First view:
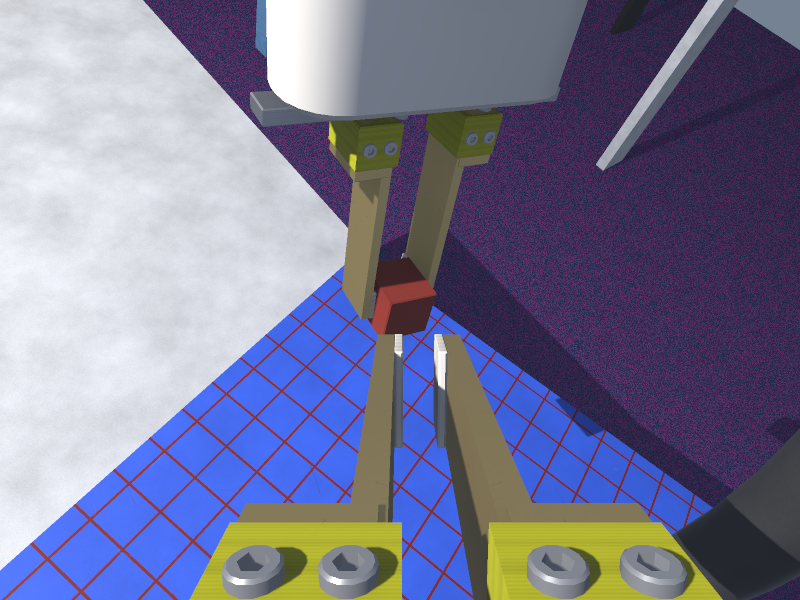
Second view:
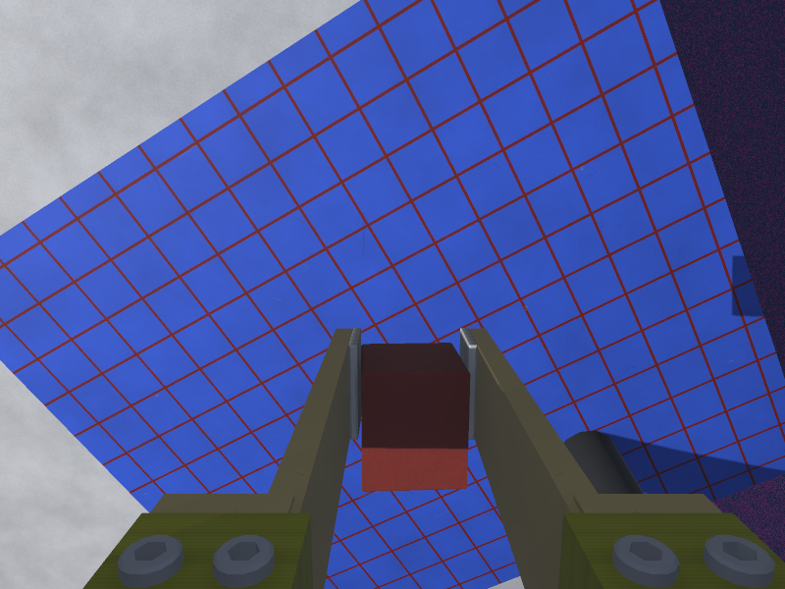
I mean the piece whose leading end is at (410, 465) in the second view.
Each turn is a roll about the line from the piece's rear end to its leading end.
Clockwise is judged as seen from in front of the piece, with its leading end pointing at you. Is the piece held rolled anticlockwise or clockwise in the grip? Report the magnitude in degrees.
Clockwise, 3.1 deg

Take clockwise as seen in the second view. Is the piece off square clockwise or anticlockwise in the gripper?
Anticlockwise

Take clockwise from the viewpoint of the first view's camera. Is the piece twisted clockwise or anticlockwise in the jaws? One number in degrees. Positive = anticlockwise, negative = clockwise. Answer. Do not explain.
-3.1
